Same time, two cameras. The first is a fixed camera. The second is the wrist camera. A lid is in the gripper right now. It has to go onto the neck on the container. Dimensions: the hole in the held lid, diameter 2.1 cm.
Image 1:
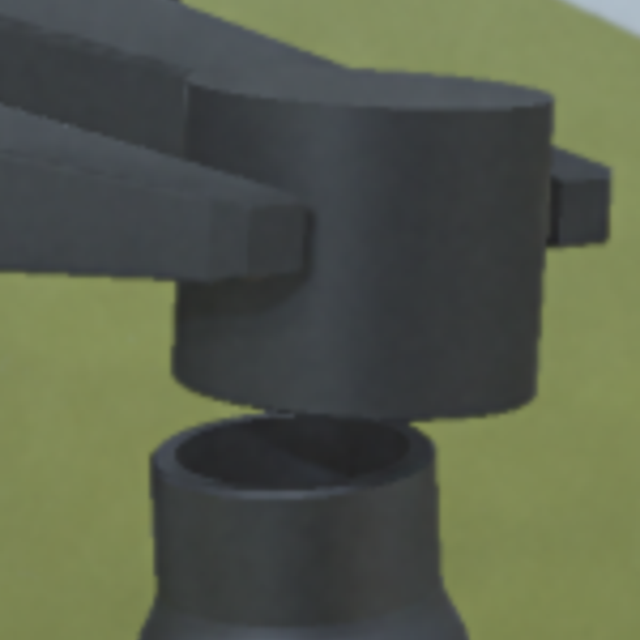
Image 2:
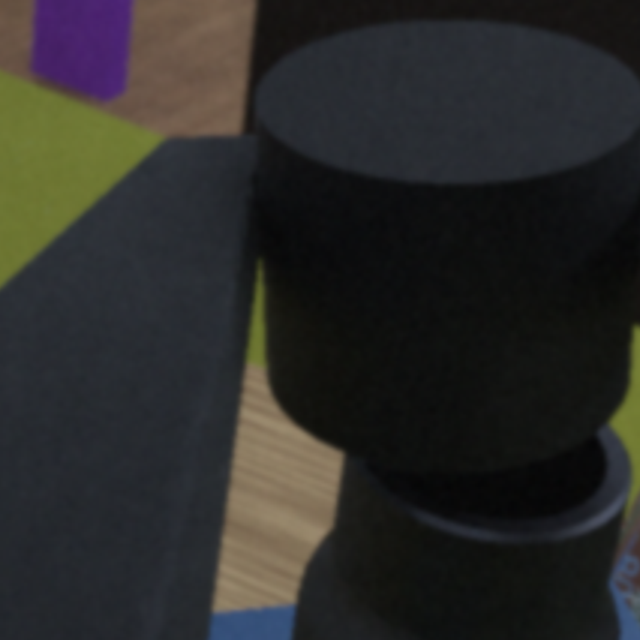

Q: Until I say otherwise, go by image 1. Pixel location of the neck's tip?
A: [292, 449]
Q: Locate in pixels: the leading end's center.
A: [353, 386]
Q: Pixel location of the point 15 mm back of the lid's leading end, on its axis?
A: [365, 163]
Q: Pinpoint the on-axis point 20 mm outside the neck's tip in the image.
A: [278, 157]
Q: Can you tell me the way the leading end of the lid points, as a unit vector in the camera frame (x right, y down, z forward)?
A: [-0.05, 0.99, 0.13]
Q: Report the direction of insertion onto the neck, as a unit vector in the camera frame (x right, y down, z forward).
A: [0.05, 0.97, 0.22]
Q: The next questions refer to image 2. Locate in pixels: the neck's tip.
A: [491, 444]
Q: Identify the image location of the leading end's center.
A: [448, 365]
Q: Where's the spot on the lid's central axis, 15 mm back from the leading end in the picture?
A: [450, 166]
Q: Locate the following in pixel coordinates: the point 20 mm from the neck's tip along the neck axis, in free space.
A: [540, 180]
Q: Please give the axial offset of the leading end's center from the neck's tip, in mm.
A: 4.0 mm
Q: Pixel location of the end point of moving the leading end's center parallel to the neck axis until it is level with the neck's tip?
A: [439, 415]
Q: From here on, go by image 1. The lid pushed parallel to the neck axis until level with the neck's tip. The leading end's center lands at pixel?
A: [356, 443]
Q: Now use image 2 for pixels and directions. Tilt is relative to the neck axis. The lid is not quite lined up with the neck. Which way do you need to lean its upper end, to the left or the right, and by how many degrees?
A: To the right, 8°
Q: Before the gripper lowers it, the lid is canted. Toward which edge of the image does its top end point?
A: Left
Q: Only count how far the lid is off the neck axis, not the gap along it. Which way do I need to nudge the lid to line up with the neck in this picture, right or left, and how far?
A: Right, 3.7 mm
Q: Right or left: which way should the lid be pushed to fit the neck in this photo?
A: It should be pushed to the right.
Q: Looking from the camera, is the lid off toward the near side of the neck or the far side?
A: Far side
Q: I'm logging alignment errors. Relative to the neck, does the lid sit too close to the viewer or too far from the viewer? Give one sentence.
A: It sits too far from the viewer.
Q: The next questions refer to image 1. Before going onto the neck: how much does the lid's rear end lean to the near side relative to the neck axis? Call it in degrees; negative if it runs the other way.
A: -5
